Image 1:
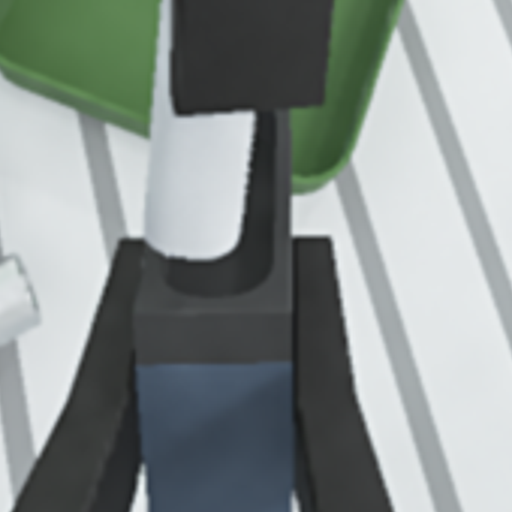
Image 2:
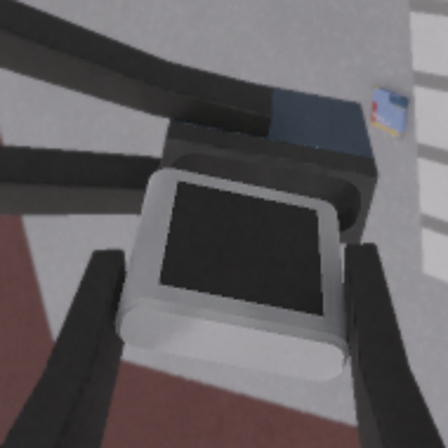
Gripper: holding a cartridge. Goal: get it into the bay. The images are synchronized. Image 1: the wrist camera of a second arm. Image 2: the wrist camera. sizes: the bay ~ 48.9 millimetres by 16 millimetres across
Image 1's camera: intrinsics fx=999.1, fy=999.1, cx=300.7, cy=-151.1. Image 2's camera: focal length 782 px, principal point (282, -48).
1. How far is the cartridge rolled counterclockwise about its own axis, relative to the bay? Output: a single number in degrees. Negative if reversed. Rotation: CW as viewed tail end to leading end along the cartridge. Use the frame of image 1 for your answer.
-3
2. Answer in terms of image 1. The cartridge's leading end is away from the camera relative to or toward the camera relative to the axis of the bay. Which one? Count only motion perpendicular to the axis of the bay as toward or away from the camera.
toward
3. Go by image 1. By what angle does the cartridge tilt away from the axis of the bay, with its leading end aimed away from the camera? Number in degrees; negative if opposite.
0
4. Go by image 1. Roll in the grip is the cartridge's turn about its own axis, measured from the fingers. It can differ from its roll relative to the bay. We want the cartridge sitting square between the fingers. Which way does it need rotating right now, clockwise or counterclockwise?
It needs rotating counterclockwise, by 16°.
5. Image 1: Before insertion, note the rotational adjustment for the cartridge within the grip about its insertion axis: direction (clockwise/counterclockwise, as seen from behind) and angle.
Counterclockwise, 16°
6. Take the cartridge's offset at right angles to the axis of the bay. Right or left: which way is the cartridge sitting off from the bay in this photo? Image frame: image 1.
left
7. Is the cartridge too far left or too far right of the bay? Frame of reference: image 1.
left
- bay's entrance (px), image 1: (224, 183)
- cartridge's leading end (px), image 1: (206, 159)
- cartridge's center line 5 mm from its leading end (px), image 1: (209, 130)
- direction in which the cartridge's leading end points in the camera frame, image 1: [-0.12, 0.95, 0.29]
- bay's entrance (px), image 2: (264, 194)
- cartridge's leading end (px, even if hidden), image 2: (242, 201)
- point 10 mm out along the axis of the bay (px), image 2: (264, 217)
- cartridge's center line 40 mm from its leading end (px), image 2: (233, 343)
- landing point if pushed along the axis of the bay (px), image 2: (243, 182)
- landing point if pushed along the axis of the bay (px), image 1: (208, 206)
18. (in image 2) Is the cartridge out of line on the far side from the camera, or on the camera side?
On the camera side, 3 mm.
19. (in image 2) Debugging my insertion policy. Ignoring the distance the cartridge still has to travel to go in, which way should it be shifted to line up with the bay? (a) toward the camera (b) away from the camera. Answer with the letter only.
b
